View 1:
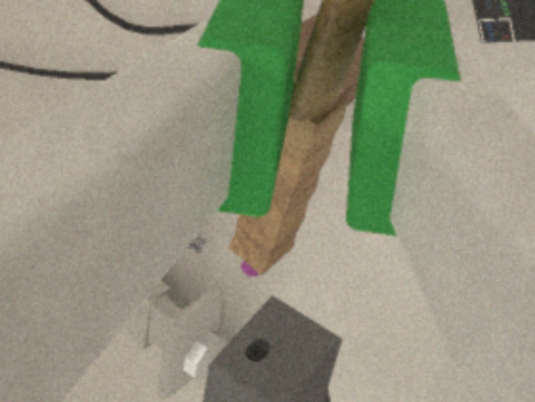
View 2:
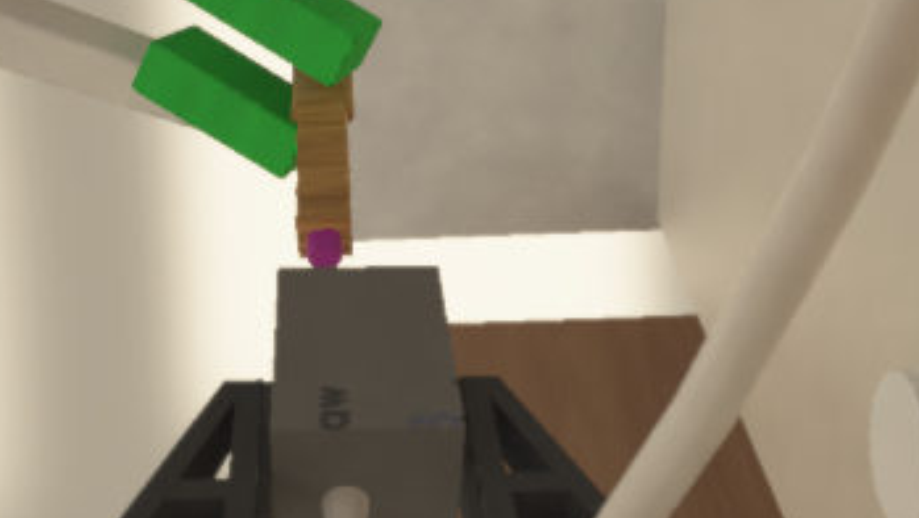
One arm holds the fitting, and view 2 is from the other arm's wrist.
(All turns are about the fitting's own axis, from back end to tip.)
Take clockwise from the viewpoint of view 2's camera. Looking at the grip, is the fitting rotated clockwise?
no
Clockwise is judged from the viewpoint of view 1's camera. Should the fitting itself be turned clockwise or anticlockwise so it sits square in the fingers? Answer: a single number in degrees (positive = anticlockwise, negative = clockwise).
+31
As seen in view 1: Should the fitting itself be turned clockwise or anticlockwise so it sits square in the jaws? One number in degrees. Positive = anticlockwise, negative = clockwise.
+31
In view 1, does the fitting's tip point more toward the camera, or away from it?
away
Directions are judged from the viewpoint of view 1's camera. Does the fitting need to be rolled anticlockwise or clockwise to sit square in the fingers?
anticlockwise
